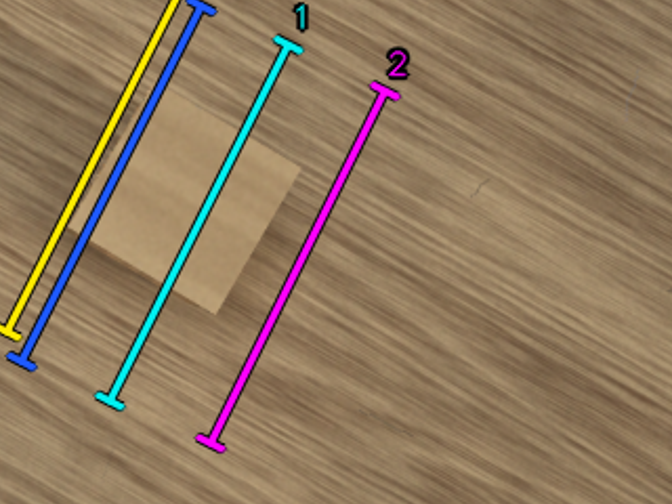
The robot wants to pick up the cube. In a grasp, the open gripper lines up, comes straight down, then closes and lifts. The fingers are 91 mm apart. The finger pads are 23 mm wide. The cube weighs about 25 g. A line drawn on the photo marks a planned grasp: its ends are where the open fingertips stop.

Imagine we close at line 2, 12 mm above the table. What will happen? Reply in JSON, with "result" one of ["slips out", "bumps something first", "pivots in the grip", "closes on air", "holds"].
{"result": "closes on air"}
